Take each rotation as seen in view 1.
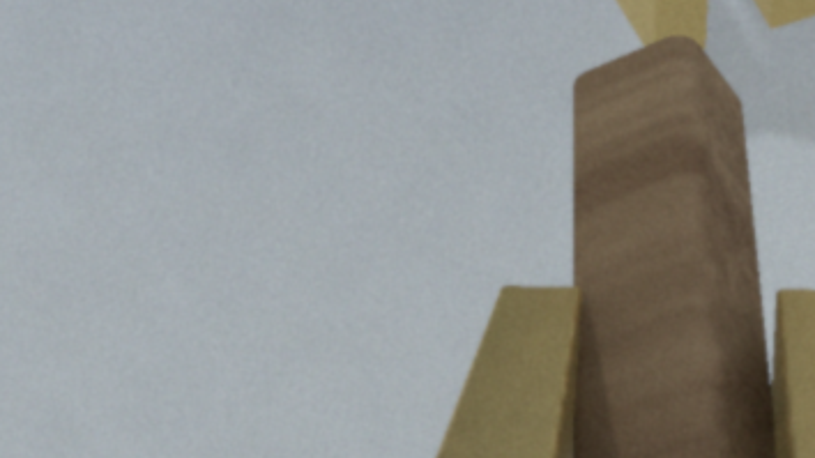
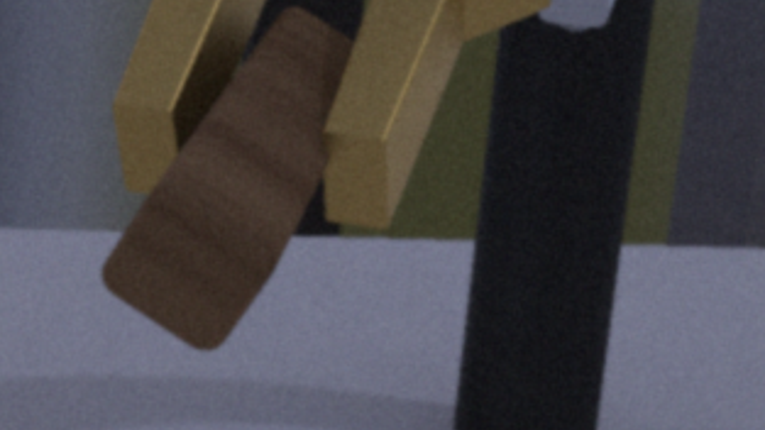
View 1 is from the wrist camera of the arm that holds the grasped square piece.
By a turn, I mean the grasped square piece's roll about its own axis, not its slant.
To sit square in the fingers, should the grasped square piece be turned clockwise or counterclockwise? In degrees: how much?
Clockwise, 29°
